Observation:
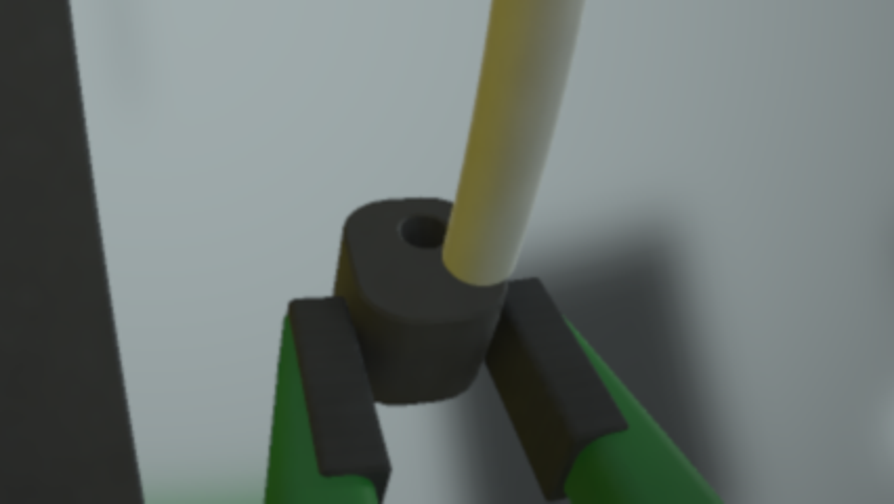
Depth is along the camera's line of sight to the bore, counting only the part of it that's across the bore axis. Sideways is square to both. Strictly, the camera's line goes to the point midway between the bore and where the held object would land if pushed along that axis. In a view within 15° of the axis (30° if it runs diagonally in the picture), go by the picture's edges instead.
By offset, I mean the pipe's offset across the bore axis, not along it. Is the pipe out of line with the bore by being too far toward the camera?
Yes

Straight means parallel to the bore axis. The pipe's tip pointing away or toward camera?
away

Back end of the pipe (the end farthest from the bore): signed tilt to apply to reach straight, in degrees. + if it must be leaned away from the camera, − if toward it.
6.2°

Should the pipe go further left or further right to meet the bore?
left

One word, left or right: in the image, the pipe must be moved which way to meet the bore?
left
